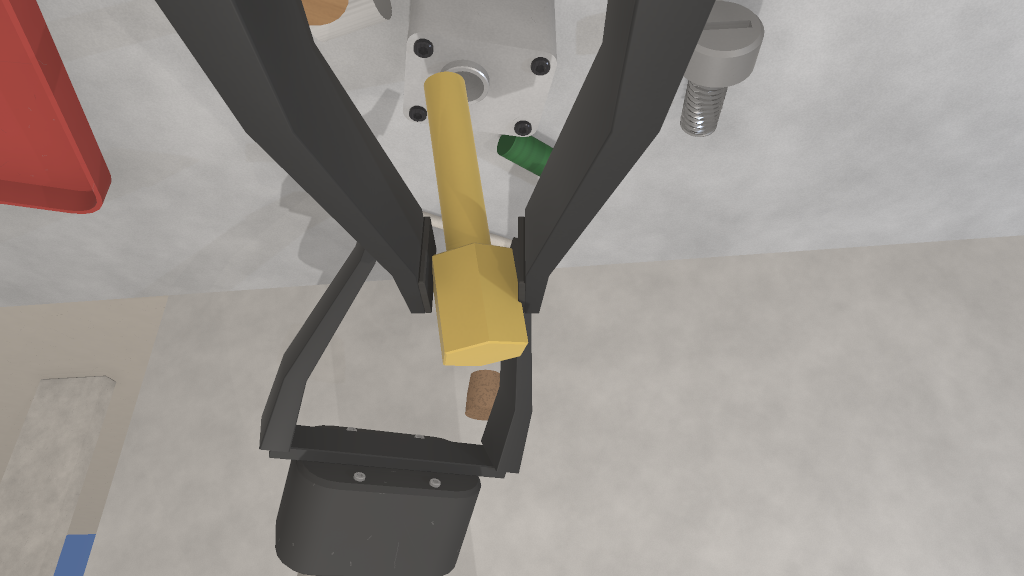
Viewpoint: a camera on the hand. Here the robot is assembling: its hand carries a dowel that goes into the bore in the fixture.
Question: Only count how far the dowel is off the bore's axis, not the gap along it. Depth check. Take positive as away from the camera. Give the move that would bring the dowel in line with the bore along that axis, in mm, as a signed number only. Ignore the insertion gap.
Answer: +8.9
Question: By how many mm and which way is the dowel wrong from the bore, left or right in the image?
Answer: 6.4 mm left
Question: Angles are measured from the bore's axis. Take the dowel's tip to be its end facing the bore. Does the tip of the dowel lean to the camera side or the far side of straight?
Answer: It leans to the camera side, by 10°.
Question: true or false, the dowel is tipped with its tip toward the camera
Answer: true
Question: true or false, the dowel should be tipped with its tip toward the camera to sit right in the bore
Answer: false
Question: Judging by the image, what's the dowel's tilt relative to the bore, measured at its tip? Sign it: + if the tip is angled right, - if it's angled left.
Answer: -11°
